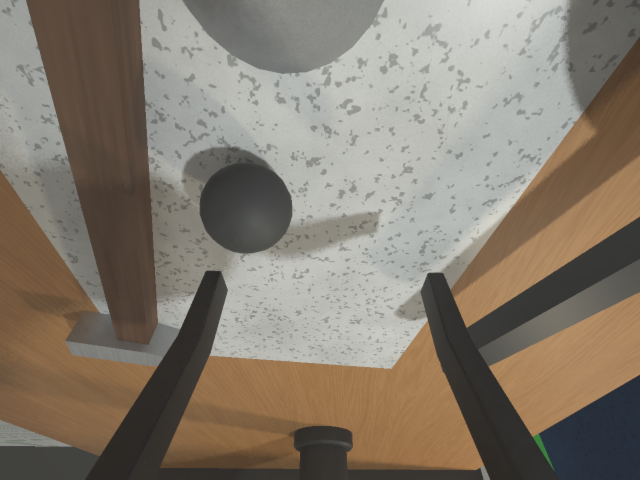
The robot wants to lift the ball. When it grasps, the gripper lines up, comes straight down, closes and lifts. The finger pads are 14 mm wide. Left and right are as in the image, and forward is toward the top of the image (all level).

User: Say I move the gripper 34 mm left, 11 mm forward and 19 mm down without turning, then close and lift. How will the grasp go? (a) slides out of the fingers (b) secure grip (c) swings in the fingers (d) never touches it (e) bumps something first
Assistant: b

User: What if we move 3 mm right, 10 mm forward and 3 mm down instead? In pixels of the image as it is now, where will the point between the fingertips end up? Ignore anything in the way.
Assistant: [332, 260]

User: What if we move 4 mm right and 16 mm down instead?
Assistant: [331, 255]

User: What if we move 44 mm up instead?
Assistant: [323, 390]

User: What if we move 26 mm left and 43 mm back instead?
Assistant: [274, 331]

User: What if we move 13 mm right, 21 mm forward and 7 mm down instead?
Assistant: [357, 236]

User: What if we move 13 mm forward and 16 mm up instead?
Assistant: [323, 296]

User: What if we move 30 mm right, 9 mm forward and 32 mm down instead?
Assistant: [387, 217]
